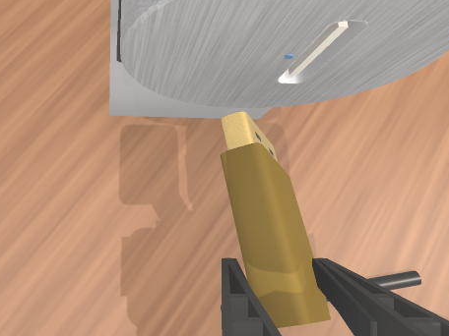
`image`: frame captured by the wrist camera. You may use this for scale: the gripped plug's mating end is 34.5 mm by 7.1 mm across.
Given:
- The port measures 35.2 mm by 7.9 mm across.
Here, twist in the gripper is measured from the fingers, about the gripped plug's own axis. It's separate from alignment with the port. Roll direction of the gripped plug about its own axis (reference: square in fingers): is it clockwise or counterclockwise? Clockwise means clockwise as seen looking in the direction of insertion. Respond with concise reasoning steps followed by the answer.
Across its leading end, its midline runs from (237, 137) to (260, 130)
Square in the fingers, that would run from (237, 135) to (261, 132)
So it's rolled about 27° counterclockwise
Final answer: counterclockwise
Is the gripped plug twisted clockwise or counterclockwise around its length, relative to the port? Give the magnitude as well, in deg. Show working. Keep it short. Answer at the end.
Across its leading end, its midline runs from (237, 137) to (260, 130)
Matched to the port, that would run from (237, 134) to (260, 132)
So it's rolled about 32° counterclockwise
Final answer: counterclockwise, 32 degrees
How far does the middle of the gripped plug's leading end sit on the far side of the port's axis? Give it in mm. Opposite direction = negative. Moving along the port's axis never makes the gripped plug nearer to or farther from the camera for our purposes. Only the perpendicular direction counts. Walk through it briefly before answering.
Leading end at (249, 133), port at (315, 56)
Gap along the axis ≈ 11.9 mm
Pushed straight in, it lands at (245, 95)
Its miss has a component of 30.6 px away from the camera
Scale that way ≈ 1.31 px/mm
Offset = 30.6 / 1.31 = 23.4 mm
Final answer: 23.4
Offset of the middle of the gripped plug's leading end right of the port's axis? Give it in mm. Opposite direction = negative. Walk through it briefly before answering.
Leading end at (249, 133), port at (315, 56)
Gap along the axis ≈ 11.9 mm
Pushed straight in, it lands at (245, 95)
Its miss has a component of 73.0 px left
Scale that way ≈ 3.8 px/mm
Offset = 73.0 / 3.8 = 19.2 mm
Final answer: -19.2
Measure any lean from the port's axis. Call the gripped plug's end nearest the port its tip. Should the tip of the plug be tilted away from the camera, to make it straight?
No
